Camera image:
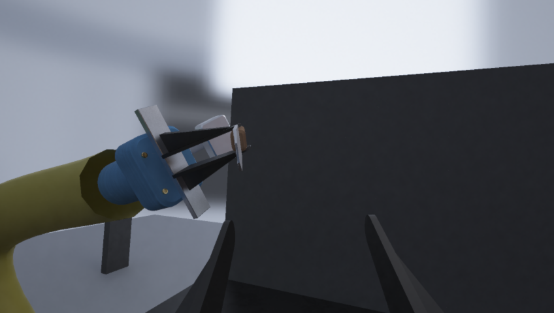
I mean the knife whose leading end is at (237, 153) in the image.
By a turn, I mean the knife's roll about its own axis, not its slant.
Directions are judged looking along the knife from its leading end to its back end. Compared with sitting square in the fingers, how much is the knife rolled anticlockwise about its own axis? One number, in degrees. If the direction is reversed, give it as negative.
-17.4
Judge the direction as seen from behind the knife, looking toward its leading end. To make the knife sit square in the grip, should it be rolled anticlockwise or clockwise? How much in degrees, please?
17.4 deg clockwise
